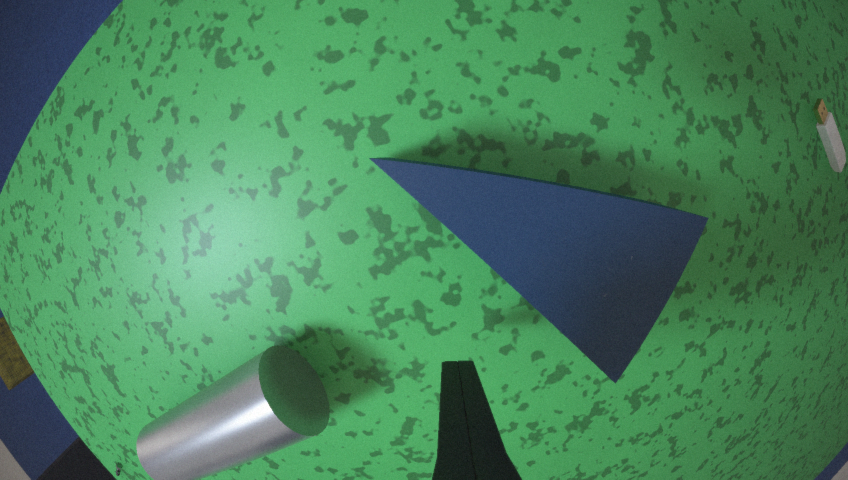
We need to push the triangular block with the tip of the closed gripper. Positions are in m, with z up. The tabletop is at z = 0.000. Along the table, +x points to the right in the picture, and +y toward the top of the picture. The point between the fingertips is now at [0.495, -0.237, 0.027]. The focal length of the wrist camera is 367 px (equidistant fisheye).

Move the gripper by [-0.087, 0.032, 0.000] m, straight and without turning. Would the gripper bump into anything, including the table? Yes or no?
No

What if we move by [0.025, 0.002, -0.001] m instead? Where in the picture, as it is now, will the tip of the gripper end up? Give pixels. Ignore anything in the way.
[523, 356]
